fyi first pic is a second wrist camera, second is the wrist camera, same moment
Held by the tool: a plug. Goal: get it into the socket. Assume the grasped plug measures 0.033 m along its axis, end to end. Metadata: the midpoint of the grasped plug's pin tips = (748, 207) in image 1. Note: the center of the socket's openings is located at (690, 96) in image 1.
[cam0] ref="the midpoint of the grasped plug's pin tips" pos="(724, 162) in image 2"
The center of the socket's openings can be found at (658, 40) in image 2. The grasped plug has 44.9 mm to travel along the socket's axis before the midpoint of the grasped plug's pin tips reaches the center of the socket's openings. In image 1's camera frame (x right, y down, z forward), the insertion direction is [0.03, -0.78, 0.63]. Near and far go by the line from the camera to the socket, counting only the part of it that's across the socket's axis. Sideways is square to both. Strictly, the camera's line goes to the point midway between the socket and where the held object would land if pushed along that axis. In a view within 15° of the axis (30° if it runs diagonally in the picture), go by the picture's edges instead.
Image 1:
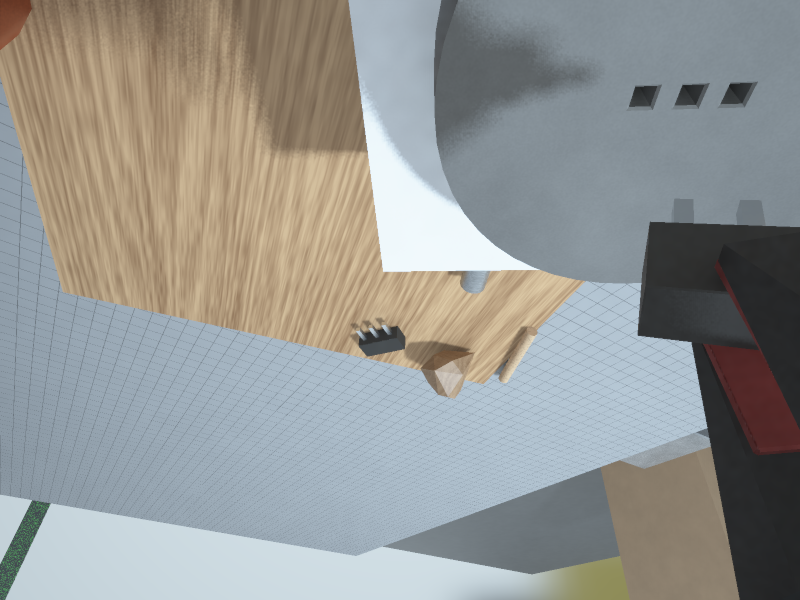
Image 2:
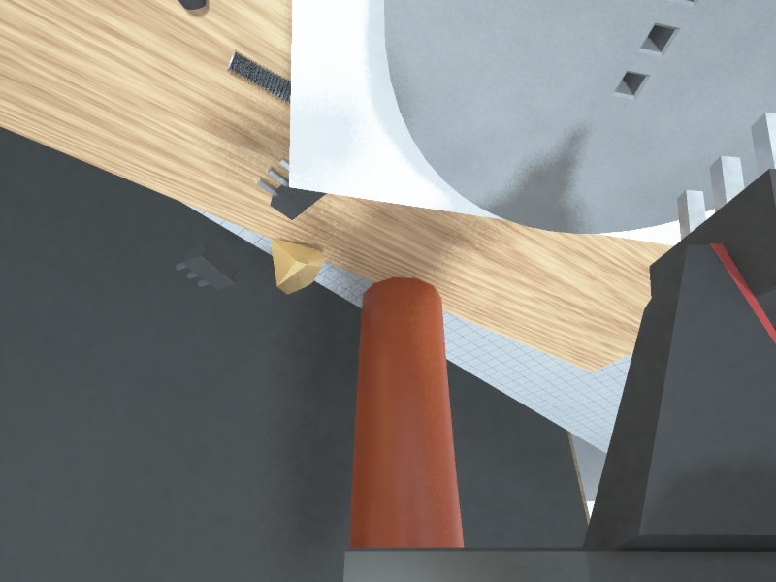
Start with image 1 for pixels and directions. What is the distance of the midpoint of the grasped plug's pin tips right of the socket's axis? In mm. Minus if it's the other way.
-2.1
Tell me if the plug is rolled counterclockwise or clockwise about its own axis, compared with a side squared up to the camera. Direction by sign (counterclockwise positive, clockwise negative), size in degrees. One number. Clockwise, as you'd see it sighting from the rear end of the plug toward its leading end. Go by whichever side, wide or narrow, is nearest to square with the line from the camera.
-18
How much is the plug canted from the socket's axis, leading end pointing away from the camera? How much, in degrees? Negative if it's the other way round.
+15
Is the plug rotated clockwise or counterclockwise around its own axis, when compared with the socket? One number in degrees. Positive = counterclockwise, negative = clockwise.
+11
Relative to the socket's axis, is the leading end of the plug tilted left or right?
right
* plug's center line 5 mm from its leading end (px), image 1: (750, 221)
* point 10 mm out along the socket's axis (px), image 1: (703, 116)
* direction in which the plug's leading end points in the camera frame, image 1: [0.35, -0.70, 0.62]
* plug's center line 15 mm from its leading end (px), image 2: (733, 230)
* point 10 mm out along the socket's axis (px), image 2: (672, 60)
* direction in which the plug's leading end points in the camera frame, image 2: [0.12, -0.93, 0.34]
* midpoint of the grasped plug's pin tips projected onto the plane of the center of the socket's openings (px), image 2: (650, 52)
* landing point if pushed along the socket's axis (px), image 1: (678, 96)
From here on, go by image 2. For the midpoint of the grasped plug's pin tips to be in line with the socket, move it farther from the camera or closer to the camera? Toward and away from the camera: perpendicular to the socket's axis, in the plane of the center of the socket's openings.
closer
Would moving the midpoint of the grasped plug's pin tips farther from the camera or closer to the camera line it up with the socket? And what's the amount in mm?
1.4 mm closer
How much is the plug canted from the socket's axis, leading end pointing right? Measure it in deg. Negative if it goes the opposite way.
+18
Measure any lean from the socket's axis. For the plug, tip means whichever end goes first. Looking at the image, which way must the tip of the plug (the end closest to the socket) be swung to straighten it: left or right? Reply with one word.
left
